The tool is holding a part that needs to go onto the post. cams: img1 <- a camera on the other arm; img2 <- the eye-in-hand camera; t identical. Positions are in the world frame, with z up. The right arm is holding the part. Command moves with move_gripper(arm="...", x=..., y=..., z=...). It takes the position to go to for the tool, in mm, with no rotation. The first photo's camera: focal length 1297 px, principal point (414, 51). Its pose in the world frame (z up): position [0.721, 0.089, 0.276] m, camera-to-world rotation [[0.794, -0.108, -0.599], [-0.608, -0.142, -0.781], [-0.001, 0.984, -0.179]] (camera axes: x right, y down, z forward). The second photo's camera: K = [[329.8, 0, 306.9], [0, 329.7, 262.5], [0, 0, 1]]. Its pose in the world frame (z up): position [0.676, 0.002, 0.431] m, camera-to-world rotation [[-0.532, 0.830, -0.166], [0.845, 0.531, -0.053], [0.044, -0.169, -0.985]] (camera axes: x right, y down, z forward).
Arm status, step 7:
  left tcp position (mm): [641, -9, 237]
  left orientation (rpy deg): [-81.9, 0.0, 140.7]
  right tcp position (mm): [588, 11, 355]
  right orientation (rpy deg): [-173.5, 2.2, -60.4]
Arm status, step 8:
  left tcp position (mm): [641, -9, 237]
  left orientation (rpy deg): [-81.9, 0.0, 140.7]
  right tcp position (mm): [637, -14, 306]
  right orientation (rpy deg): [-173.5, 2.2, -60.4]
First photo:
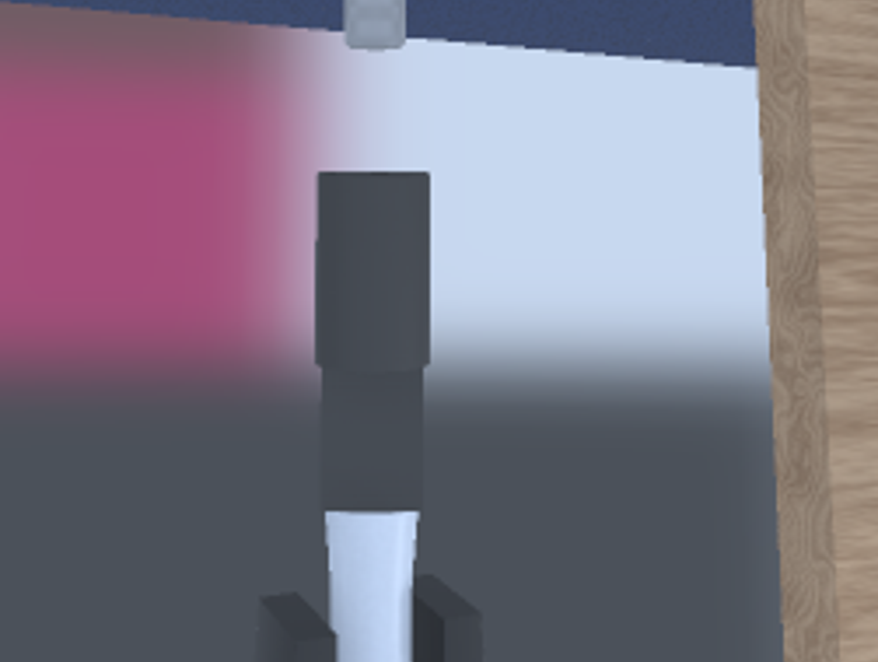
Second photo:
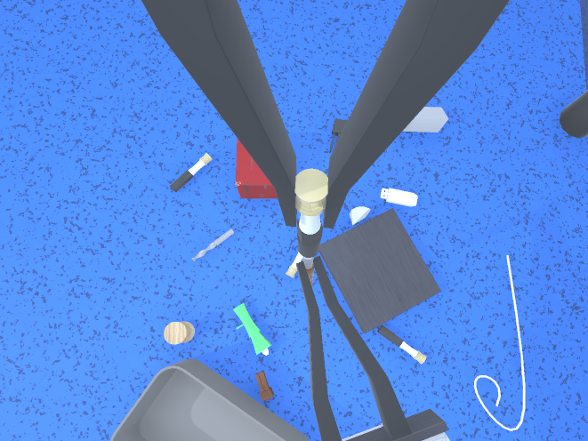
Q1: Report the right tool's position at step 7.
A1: [588, 11, 355]
